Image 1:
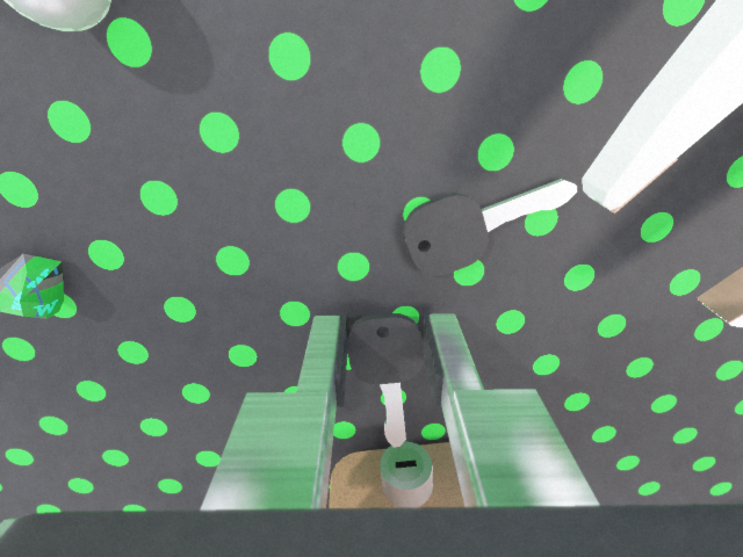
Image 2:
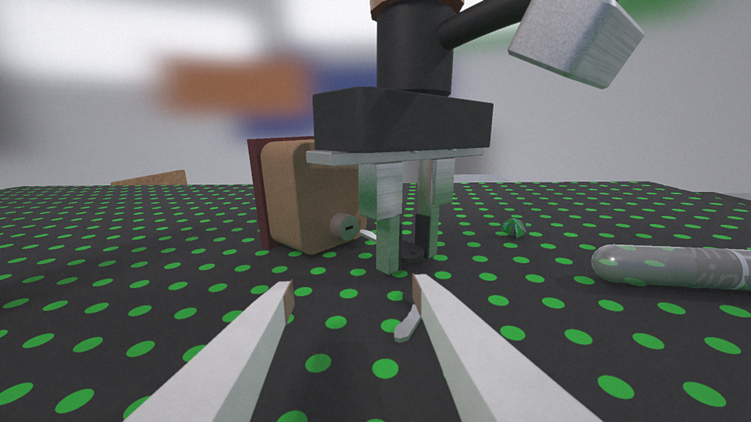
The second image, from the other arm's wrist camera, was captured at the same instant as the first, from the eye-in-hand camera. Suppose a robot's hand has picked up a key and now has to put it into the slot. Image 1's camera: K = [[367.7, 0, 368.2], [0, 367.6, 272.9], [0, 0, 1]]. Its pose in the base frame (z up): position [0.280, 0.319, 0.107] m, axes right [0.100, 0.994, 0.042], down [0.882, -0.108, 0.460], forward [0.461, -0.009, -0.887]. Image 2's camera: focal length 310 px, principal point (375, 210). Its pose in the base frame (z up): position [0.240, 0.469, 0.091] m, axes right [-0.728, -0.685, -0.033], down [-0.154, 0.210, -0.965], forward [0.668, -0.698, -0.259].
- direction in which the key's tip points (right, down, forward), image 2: [-0.73, -0.29, 0.62]

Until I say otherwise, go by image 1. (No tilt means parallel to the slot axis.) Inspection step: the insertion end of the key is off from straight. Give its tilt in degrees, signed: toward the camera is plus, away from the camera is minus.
8.3°
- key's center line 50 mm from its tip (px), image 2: (416, 257)
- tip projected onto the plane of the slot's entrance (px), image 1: (398, 461)
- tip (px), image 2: (360, 231)
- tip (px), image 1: (396, 444)
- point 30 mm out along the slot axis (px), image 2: (378, 236)
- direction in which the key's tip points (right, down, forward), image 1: [0.12, 0.94, 0.33]

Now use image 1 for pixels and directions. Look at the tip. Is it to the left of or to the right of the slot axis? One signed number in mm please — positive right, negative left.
-2.8

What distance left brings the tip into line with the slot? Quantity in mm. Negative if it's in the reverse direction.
-2.8

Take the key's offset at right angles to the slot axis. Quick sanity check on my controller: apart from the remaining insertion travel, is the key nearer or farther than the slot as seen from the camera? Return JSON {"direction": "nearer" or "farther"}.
{"direction": "farther"}

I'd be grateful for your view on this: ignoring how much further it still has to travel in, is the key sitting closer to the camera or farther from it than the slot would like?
farther
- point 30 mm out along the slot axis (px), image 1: (401, 406)
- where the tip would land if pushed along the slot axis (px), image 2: (352, 228)
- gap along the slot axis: 9.5 mm
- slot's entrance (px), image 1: (405, 464)
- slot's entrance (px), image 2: (349, 227)
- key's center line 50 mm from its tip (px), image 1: (382, 321)
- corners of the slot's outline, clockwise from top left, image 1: (394, 462), (415, 459), (416, 466), (395, 468)
